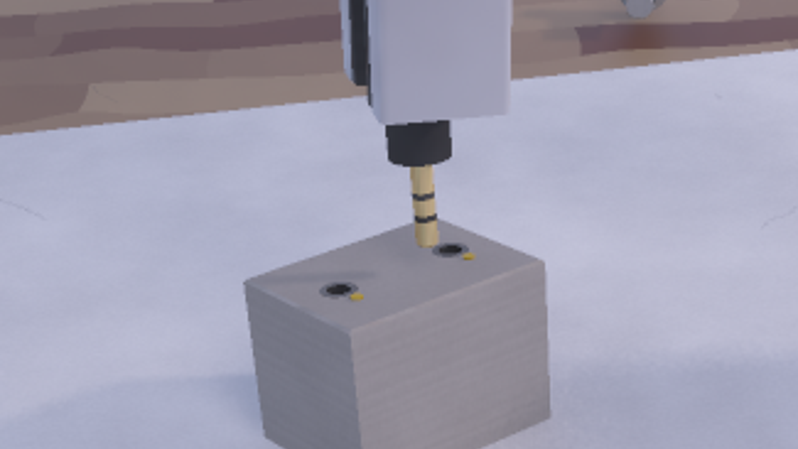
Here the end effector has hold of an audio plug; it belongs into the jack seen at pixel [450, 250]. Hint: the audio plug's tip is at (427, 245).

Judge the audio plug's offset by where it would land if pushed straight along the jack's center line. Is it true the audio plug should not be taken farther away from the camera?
No

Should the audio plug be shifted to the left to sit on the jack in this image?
No

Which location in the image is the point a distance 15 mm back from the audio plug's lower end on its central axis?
(419, 150)

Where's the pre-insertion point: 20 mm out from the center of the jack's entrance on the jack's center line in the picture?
(442, 127)

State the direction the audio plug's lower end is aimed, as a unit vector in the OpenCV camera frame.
[0.06, 0.85, 0.52]

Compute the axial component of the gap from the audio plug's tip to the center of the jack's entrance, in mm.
4.4 mm

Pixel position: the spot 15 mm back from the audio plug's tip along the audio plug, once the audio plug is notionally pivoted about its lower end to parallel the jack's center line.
(420, 150)

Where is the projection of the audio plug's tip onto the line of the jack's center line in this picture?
(448, 224)

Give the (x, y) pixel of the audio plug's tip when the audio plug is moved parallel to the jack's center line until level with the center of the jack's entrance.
(429, 271)
